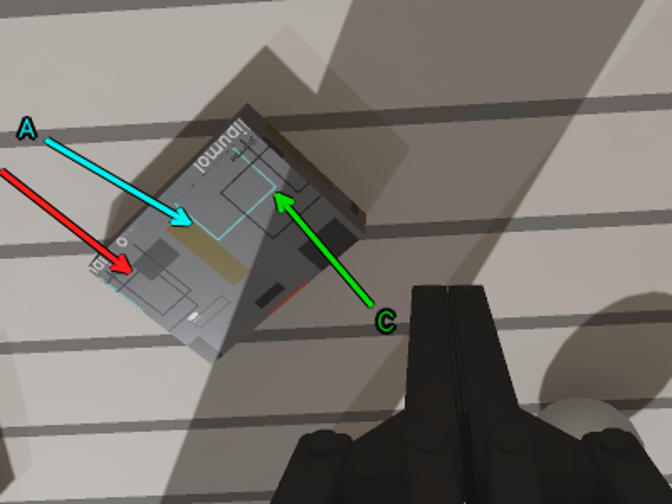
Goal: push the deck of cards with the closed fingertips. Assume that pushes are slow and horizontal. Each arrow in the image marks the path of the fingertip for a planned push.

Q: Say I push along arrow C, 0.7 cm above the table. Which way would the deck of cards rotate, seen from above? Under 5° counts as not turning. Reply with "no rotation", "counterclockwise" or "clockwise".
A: counterclockwise
